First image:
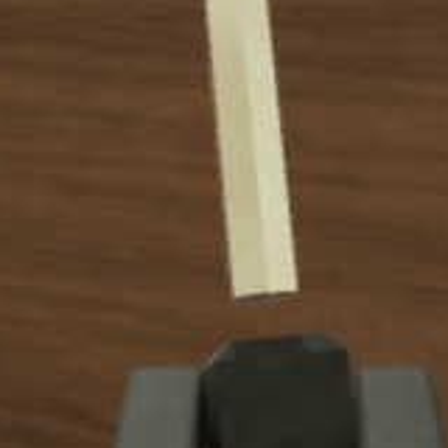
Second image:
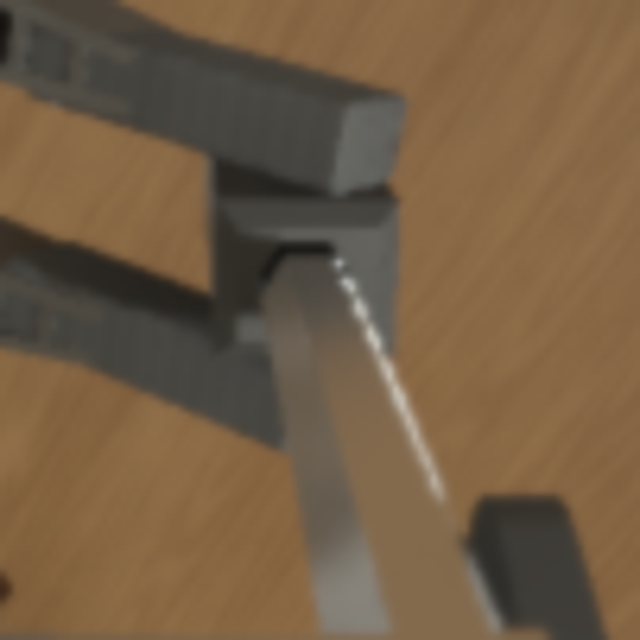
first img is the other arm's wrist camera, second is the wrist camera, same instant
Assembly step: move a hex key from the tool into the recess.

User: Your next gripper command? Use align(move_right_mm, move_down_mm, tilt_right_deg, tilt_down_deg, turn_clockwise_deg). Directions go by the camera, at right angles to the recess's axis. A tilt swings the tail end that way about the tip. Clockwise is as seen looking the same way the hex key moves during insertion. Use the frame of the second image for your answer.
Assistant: align(0.0, 0.0, 0, 0, 0)
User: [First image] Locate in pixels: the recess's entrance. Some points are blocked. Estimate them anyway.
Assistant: [267, 341]
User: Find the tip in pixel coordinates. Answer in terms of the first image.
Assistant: [263, 301]
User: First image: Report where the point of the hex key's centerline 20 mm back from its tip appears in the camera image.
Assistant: [248, 143]
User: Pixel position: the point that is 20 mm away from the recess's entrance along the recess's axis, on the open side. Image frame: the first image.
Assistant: [252, 181]
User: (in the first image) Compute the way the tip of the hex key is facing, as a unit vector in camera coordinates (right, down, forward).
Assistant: [0.10, 0.96, -0.28]
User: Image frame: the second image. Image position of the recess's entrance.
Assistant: [305, 283]
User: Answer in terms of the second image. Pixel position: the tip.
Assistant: [309, 296]
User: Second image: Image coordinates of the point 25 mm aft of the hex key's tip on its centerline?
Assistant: [335, 380]
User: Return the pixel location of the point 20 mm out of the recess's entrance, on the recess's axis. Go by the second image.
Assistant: [323, 342]
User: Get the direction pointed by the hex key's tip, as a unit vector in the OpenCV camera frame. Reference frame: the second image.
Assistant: [0.00, -0.31, 0.95]
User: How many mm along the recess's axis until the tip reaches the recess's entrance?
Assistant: 4.9 mm
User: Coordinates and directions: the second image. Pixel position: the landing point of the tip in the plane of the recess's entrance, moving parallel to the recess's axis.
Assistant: [305, 283]
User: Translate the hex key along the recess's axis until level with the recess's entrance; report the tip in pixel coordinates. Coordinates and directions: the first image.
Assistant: [267, 341]
